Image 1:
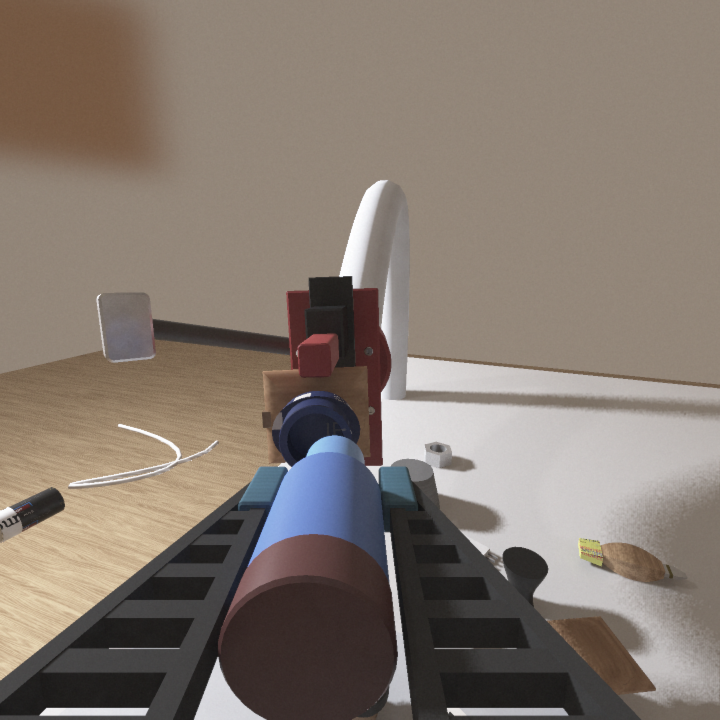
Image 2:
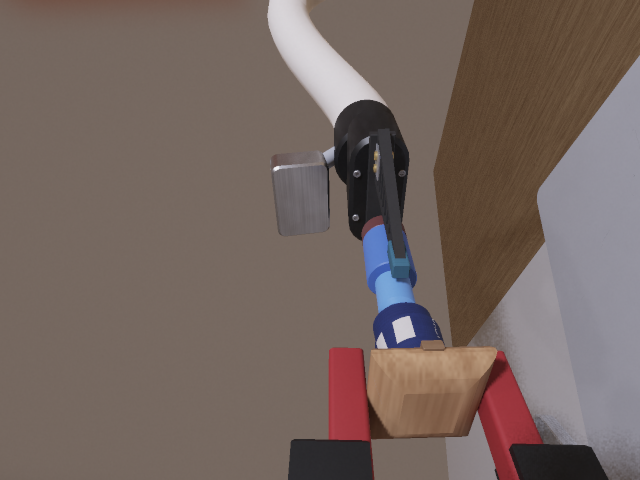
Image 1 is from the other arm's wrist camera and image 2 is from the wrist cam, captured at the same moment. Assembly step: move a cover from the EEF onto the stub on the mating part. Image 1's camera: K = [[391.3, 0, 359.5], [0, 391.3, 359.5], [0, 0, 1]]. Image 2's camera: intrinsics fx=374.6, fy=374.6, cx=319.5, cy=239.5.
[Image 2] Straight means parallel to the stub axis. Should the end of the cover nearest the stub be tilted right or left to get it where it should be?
right

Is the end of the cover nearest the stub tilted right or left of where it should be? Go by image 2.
left

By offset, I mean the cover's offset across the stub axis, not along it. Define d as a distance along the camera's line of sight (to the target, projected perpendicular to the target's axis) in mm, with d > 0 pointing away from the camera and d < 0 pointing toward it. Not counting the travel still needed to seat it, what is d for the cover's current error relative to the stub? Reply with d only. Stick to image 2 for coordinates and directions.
-7.3

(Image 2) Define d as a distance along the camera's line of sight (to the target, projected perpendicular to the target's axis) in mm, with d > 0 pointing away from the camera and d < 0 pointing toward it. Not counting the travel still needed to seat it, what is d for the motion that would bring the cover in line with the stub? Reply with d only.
7.3

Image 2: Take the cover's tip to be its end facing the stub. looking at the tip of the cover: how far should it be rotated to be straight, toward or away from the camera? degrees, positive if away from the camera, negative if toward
-4°

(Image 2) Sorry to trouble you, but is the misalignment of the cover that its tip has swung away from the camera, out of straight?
Yes
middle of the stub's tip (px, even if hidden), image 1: [335, 460]
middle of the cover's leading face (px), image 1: [315, 440]
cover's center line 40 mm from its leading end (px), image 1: [318, 411]
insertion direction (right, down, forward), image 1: [0.00, 0.18, -0.98]
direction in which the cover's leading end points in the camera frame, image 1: [0.09, 0.12, -0.99]
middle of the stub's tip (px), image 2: [398, 313]
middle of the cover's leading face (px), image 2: [401, 324]
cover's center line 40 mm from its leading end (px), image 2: [429, 413]
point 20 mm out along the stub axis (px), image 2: [405, 350]
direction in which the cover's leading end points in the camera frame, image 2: [-0.03, -0.52, 0.86]
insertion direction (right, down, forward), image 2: [0.03, -0.59, 0.81]
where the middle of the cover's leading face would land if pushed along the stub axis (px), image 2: [397, 301]
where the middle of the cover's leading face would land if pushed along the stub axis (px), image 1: [310, 457]

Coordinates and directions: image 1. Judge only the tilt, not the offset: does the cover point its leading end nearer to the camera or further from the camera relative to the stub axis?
nearer

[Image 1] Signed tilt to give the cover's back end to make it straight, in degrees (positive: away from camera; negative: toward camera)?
-5°

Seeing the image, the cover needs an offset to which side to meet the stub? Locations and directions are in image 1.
The right

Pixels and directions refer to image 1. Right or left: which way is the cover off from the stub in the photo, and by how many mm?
Left, 7.3 mm

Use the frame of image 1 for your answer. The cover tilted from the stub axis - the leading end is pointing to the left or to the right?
right

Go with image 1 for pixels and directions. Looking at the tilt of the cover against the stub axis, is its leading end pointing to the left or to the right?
right
